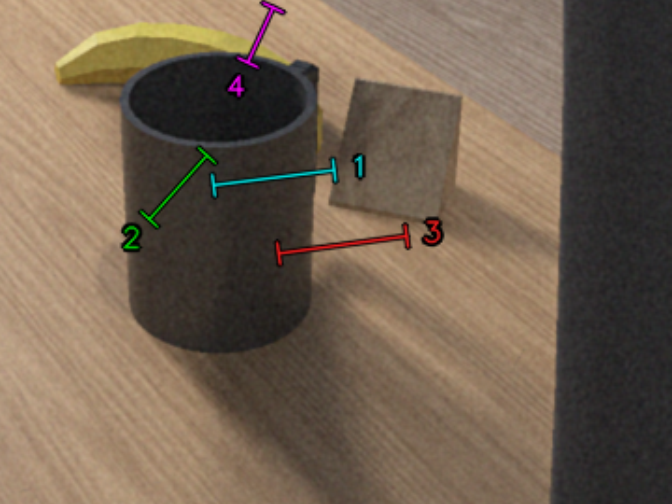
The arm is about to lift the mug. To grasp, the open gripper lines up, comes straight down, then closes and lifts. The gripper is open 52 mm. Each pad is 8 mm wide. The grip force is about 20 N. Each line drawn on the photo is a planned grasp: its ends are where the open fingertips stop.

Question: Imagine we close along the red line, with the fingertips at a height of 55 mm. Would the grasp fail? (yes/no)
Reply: yes
